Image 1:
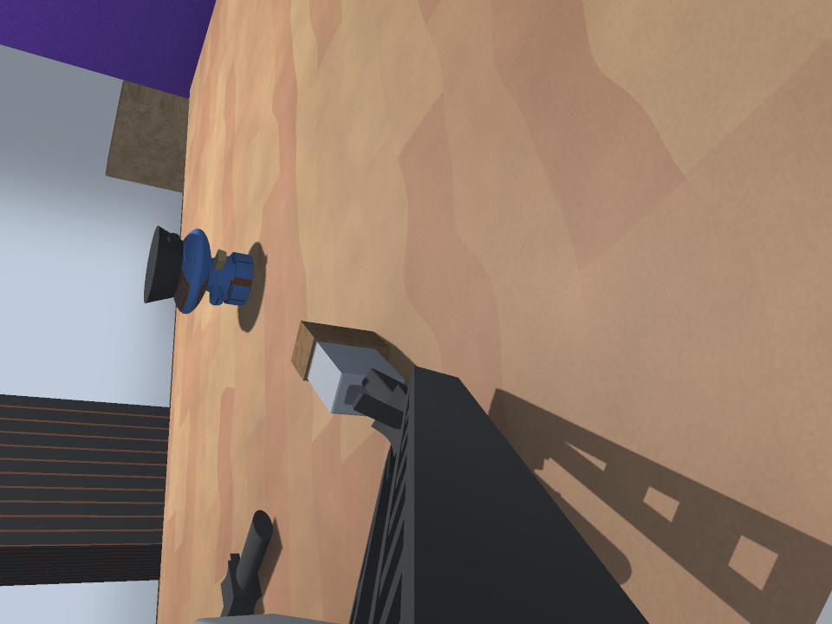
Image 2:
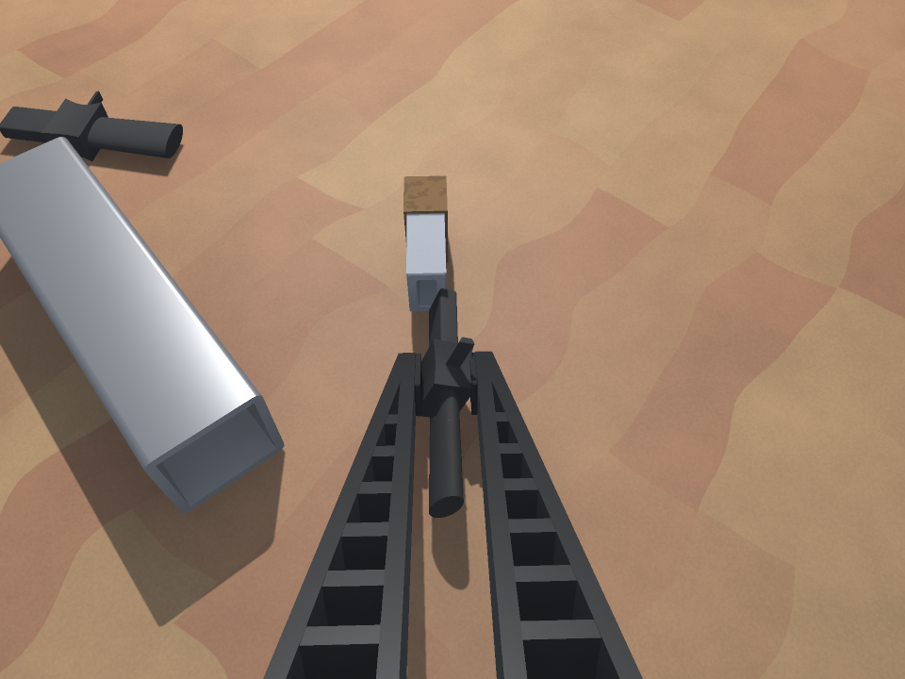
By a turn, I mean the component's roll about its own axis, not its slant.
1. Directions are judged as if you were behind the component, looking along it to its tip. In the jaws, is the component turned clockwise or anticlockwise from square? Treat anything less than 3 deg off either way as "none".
Clockwise
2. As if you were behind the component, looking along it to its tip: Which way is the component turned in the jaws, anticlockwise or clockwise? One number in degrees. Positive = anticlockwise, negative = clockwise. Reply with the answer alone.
-18
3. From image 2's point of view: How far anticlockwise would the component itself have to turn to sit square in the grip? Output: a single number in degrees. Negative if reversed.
18
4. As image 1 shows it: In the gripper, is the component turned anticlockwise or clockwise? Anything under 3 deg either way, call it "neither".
Clockwise
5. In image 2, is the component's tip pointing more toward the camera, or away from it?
Away
